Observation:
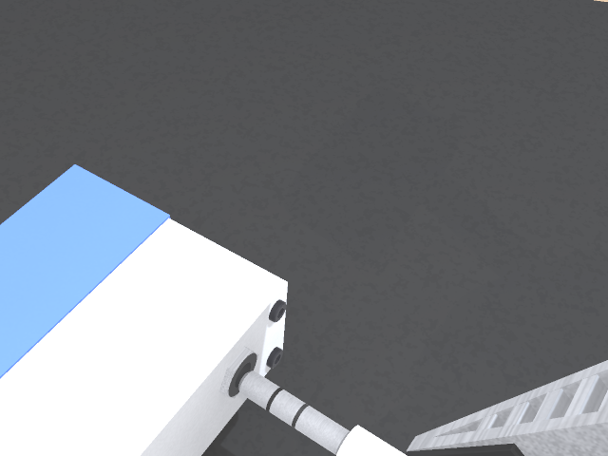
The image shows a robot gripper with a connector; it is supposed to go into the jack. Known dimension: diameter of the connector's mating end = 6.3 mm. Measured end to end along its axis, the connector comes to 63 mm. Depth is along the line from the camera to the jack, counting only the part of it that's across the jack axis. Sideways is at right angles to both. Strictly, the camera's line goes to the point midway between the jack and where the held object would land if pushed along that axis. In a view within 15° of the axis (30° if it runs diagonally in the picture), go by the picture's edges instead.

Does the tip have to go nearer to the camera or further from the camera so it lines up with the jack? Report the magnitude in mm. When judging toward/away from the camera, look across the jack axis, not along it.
further, 0.5 mm
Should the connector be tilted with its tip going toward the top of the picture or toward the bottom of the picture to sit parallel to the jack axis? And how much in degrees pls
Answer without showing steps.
down, 2 deg
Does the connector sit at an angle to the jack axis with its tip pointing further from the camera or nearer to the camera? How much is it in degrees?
further, 2 deg
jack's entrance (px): [242, 374]
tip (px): [244, 380]
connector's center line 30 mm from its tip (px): [346, 445]
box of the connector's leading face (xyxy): [238, 372, 249, 388]
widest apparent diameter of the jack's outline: 28 px
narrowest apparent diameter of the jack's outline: 8 px
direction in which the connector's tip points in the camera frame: [-0.82, -0.45, 0.35]
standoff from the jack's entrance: 1.1 mm
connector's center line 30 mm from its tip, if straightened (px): [349, 442]
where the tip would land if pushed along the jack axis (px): [240, 377]
